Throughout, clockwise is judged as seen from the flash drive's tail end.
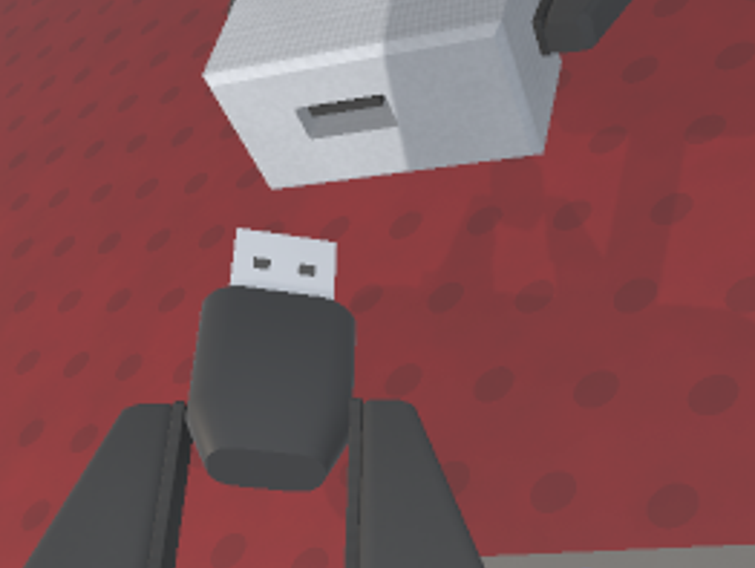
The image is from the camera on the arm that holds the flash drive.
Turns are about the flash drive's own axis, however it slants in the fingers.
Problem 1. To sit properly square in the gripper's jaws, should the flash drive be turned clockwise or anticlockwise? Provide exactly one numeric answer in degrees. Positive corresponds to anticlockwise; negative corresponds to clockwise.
12
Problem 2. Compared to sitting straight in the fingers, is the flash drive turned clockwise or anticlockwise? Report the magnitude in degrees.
clockwise, 12°
